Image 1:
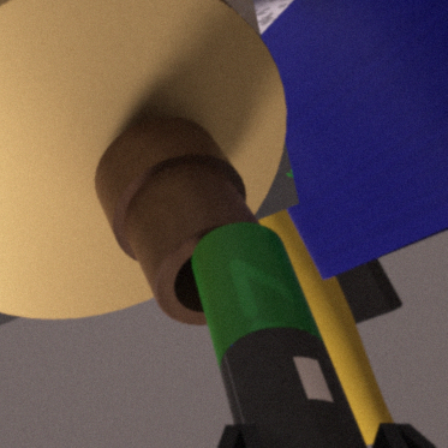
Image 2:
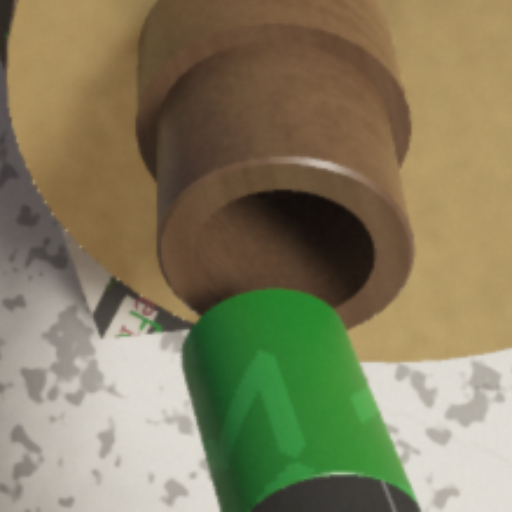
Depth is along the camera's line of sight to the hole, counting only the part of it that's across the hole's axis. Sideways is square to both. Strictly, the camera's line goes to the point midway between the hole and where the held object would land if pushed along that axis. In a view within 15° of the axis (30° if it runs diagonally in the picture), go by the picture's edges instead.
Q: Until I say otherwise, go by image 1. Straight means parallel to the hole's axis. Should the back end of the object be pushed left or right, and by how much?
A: Right, 11°
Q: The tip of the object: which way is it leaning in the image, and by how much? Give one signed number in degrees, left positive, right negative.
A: -11°
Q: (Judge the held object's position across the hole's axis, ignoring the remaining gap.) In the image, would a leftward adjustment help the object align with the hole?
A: Yes
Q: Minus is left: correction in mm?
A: -4.5 mm
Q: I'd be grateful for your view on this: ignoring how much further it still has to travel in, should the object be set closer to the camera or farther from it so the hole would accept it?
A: farther
